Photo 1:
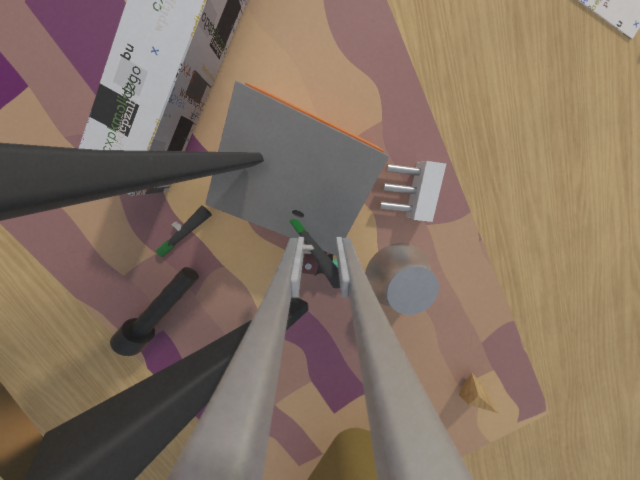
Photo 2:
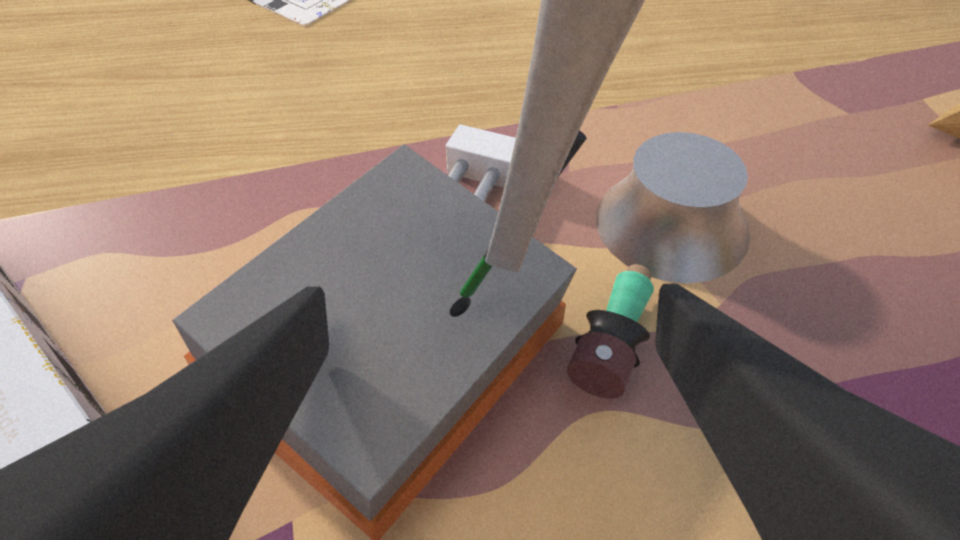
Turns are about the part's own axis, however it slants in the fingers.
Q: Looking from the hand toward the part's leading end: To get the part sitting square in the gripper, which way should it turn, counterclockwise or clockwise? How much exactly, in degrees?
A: counterclockwise, 29.1°

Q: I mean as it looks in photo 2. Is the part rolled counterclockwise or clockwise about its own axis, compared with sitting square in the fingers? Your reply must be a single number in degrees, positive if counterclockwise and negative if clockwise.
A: -29.1

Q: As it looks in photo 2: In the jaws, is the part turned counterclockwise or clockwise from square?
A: clockwise

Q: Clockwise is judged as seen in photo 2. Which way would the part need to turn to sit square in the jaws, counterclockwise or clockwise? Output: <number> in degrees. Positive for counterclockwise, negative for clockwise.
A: 29.1

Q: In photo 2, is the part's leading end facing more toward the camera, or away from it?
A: away
